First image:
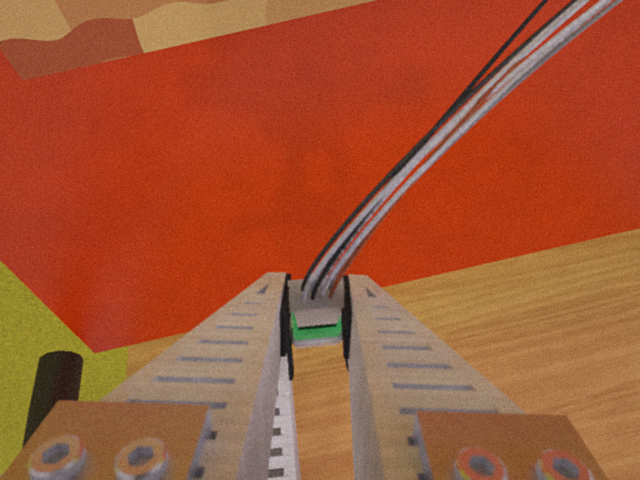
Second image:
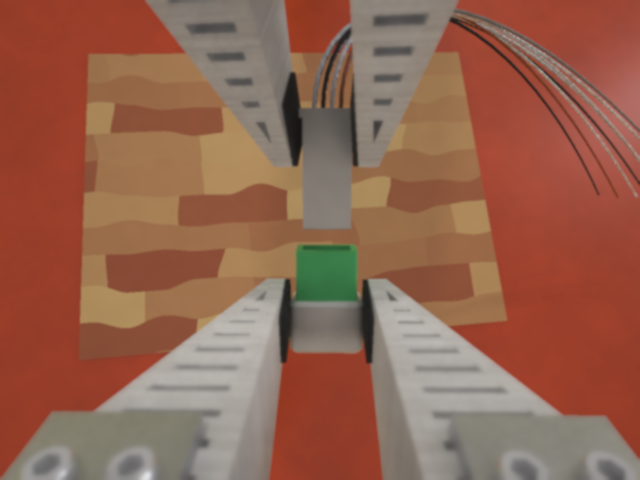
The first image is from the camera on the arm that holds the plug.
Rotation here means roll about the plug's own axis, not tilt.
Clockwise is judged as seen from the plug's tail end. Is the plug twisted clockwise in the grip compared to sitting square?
No

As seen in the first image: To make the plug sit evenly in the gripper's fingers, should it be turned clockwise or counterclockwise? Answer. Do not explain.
Clockwise
